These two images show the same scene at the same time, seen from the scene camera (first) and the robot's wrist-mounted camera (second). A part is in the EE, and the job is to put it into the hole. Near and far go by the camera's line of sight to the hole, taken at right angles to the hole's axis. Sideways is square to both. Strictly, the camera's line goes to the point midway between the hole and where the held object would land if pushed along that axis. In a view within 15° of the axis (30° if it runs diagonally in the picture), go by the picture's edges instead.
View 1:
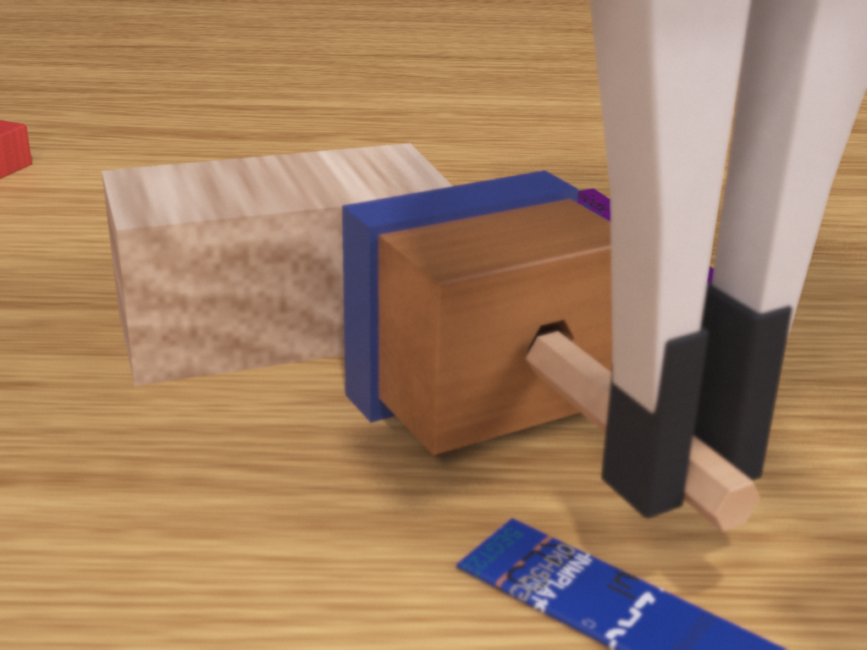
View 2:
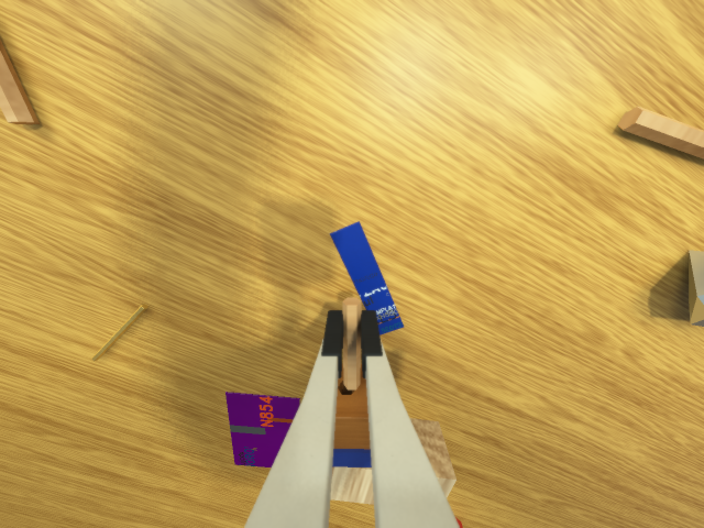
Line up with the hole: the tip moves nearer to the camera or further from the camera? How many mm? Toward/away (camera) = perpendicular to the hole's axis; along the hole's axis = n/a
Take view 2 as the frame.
further, 0.3 mm
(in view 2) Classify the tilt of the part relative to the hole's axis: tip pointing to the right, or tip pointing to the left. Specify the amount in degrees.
0°
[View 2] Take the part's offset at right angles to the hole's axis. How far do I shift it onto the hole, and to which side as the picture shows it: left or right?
2.9 mm to the left
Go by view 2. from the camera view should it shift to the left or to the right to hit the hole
to the left
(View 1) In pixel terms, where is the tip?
(546, 352)
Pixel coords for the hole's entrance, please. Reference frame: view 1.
(550, 344)
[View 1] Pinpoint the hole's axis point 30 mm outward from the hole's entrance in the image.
(645, 416)
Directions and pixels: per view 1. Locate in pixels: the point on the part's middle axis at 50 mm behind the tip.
(717, 490)
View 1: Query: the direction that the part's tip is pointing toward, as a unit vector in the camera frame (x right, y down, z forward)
[-0.48, -0.43, 0.77]
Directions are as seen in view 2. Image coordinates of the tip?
(351, 384)
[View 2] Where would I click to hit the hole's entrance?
(347, 387)
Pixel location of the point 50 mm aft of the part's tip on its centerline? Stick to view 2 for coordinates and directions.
(351, 309)
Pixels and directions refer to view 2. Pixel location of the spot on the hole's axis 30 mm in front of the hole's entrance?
(346, 346)
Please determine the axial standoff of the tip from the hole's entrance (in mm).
2.6 mm
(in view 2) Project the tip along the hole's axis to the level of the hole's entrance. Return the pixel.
(352, 387)
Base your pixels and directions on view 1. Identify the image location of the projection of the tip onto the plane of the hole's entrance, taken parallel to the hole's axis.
(538, 346)
